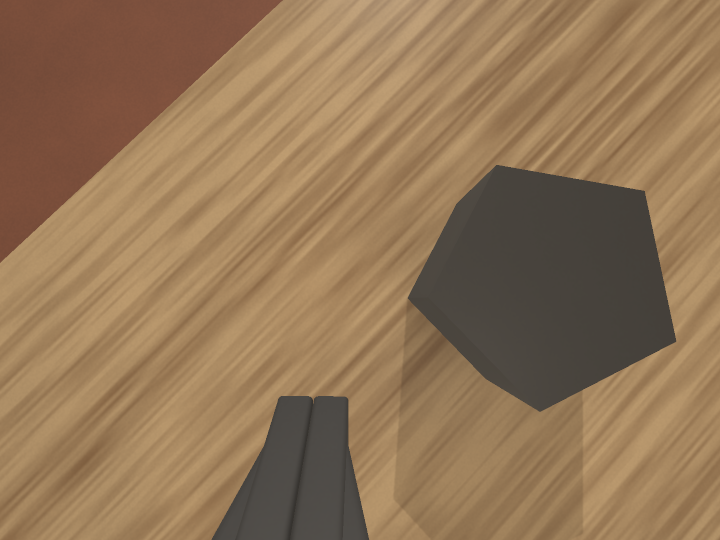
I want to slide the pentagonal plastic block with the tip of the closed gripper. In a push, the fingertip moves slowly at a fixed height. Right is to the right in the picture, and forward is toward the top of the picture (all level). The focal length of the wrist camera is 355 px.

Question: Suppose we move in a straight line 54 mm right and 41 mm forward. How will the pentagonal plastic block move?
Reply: It slides, and turns clockwise by about 30° (seen from above).

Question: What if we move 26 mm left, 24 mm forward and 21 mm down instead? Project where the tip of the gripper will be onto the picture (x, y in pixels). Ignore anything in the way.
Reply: [238, 316]
